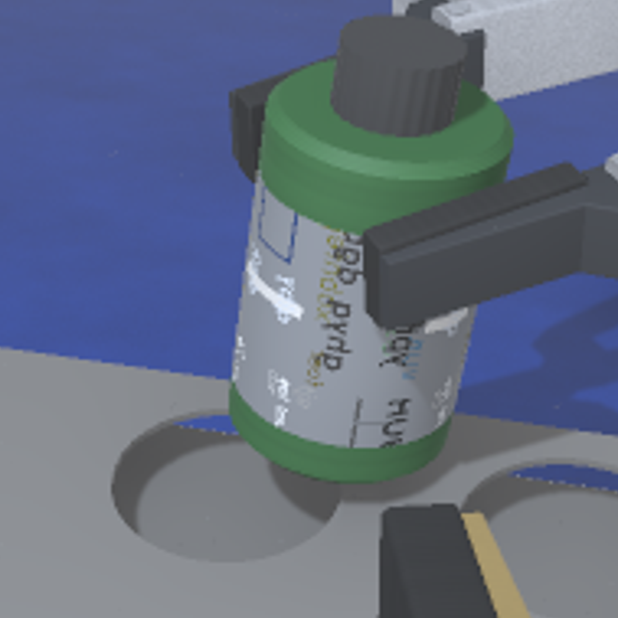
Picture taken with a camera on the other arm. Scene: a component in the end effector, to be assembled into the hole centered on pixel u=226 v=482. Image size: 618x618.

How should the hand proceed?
Swing the component's back end 6 degrees left and 4 degrees to the near side, pivoting on its leading end. Move the component 20.7 mm left and 10.8 mm to the near side. Then push it straight in.
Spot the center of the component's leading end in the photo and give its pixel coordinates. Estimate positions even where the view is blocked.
[336, 422]
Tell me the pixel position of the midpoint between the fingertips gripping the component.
[304, 205]
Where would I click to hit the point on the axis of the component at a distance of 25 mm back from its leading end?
[356, 312]
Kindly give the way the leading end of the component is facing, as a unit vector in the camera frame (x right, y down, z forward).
[-0.08, 0.77, 0.63]
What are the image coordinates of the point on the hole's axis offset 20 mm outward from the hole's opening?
[225, 400]
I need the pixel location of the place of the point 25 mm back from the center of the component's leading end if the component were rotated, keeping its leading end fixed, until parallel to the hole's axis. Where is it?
[341, 316]
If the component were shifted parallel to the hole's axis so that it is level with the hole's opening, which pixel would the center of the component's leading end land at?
[335, 447]
